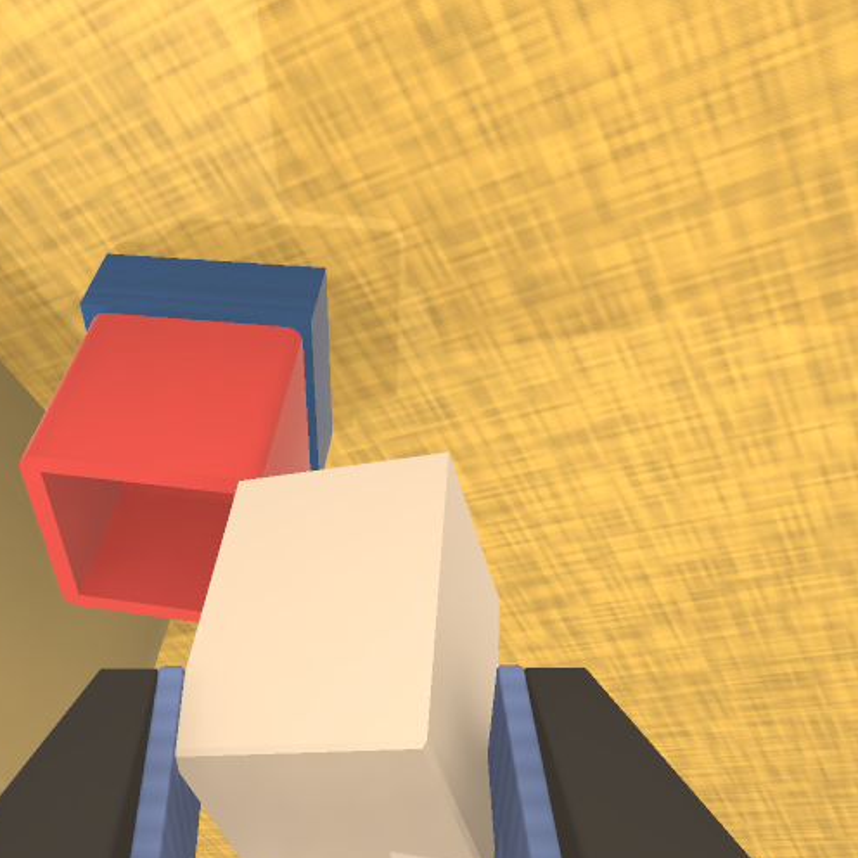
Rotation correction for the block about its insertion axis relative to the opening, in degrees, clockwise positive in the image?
+16.9
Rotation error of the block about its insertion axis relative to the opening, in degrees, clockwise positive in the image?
-16.9
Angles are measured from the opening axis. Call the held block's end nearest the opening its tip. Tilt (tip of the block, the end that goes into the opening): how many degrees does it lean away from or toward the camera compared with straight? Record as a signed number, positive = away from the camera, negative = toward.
2.9°
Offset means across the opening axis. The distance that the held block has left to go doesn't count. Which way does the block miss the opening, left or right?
right
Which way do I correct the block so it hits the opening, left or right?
left
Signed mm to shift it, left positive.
22.4 mm
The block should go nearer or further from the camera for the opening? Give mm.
Further, 14.1 mm.
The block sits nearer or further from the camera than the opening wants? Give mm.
Nearer, 14.1 mm.
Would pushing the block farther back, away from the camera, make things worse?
No
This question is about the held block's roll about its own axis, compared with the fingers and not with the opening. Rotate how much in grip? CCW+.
-17.2°
